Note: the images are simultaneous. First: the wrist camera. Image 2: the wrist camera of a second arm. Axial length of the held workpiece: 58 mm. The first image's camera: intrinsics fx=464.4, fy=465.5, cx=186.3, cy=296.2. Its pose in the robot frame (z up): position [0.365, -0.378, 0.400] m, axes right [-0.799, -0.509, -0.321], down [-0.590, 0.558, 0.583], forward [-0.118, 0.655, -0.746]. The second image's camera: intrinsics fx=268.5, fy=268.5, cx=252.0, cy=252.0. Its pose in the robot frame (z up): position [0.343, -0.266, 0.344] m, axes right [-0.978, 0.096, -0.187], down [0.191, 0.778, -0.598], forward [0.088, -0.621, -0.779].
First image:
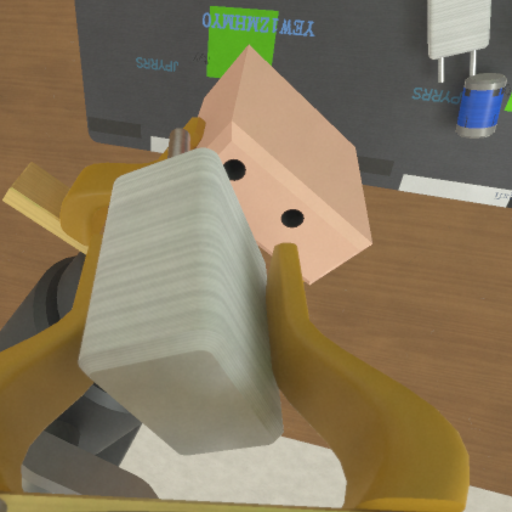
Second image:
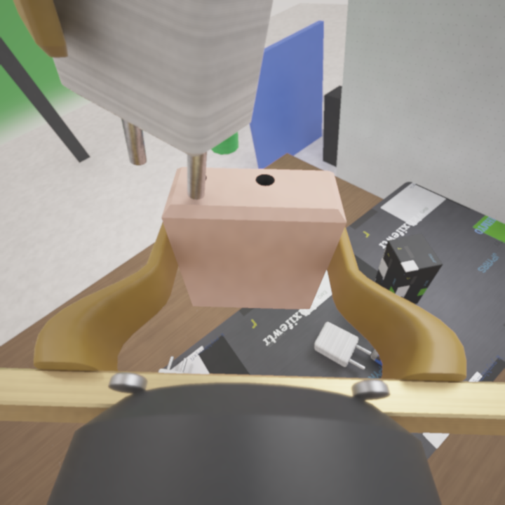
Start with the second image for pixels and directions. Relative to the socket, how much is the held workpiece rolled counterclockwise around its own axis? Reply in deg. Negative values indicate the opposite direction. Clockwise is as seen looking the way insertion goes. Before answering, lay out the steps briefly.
Across its tip, its midline runs from [132, 158] to [202, 199]
Matched to the socket, that would run from [119, 170] to [211, 185]
So it's rolled about 30° clockwise
So: -30
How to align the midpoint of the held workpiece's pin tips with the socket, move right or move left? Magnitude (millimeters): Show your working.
Tip at [166, 178], socket at [231, 179]
Gap along the axis ≈ 3.0 mm
Pushed straight in, it lands at [169, 187]
Its miss has a component of 62.4 px left
Scale that way ≈ 3.7 px/mm
Offset = 62.4 / 3.7 = 16.9 mm
So: right, 16.9 mm
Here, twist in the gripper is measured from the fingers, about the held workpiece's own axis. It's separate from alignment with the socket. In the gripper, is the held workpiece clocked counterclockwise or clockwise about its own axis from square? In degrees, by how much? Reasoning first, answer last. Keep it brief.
Across its tip, its midline runs from [132, 158] to [202, 199]
Square in the fingers, that would run from [148, 153] to [186, 207]
So it's rolled about 24° counterclockwise
So: counterclockwise, 24 degrees
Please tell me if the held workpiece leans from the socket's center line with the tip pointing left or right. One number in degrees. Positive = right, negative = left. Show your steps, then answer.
Tip at [166, 178]
30 mm back along its center line: [155, 36]
If it were straight, that would be at [124, 32]
The difference has a component of 30.2 px right
At about 6.05 px/mm, that's 30.2 / 6.05 = 5.0 mm
Its tail end leans asin(5.0 / 30) = 10° that way, so its tip points left
So: -10
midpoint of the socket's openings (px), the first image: [264, 195]
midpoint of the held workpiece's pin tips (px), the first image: [197, 171]
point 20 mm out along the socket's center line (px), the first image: [259, 248]
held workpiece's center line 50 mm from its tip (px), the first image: [193, 365]
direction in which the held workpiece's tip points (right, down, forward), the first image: [0.03, -0.78, 0.63]
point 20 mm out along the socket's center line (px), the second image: [226, 103]
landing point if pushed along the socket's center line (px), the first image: [199, 164]
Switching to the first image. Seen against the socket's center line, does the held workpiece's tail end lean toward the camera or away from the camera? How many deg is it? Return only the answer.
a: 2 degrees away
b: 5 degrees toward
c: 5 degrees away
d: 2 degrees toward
c
